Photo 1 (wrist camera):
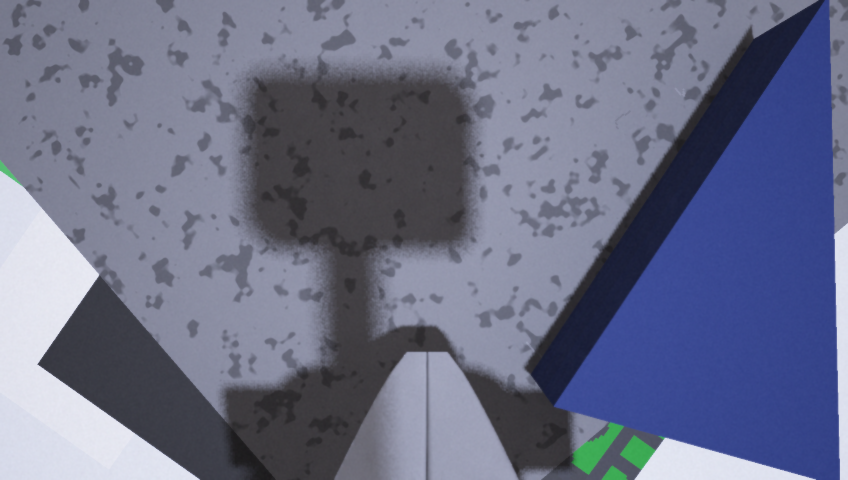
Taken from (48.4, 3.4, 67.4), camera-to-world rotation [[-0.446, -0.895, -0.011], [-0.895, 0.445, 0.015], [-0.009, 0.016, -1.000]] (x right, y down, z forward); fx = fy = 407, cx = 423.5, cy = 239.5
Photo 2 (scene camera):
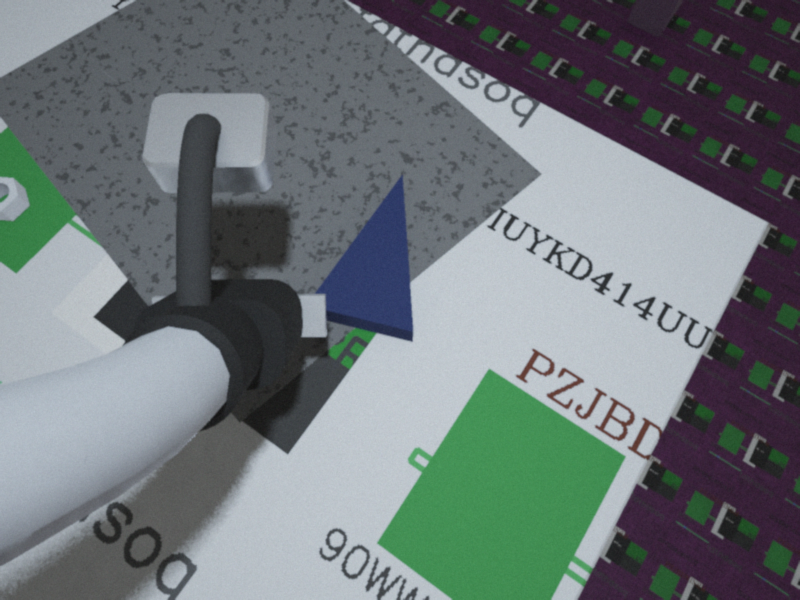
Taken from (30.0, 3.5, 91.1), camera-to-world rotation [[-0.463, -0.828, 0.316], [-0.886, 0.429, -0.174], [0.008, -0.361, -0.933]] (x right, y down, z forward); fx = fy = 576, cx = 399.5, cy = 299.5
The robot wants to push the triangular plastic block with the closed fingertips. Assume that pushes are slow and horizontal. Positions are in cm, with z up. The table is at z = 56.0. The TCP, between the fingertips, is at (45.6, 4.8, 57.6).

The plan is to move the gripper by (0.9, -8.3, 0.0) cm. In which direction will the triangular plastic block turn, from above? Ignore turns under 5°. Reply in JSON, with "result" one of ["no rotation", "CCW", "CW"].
{"result": "CW"}
